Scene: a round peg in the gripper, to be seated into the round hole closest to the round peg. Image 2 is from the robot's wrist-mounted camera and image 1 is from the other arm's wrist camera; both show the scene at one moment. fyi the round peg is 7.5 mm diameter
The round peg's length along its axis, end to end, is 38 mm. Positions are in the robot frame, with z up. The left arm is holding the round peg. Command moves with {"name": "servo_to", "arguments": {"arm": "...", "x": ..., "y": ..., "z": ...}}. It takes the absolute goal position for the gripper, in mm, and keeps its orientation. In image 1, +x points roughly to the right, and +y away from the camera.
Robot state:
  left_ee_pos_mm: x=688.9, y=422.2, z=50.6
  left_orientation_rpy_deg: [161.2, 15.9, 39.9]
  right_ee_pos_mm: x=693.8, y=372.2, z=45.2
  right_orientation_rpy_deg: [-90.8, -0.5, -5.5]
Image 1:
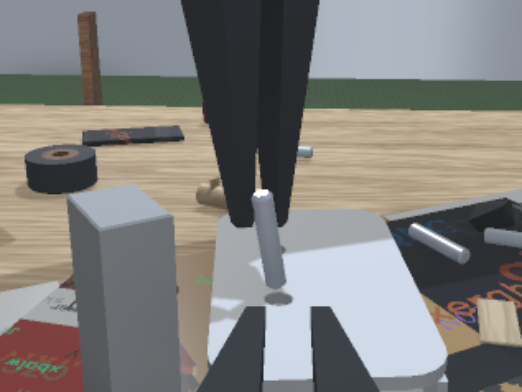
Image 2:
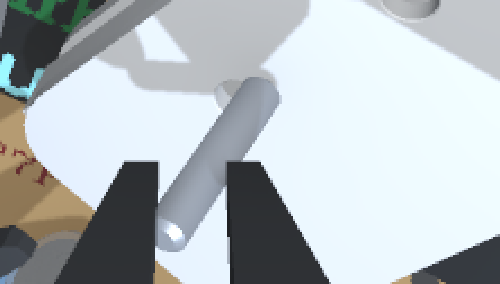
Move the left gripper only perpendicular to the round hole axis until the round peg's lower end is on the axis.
{"name": "servo_to", "arguments": {"arm": "left", "x": 689.1, "y": 414.7, "z": 50.6}}
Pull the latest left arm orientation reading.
[161.2, 15.9, 39.9]
